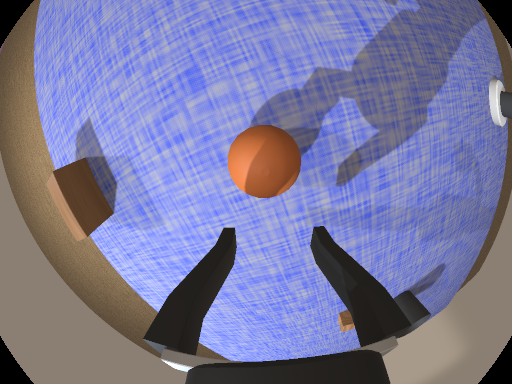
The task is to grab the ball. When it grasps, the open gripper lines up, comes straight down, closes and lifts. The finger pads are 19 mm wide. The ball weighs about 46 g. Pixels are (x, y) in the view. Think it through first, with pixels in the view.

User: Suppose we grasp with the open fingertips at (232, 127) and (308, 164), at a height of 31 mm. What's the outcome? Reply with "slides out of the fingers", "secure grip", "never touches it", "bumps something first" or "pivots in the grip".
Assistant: Way in: clear.
The fingers overlap it by 21 mm from their tips.
Width at the pads: 49 mm
Once gripped, the pads press on it about 15° from head-on.
Weight: about 46 g
Center of mass: (264, 161), 13 mm horizontally from the middle of where it's gripped
The pads can hold that.
Answer: secure grip
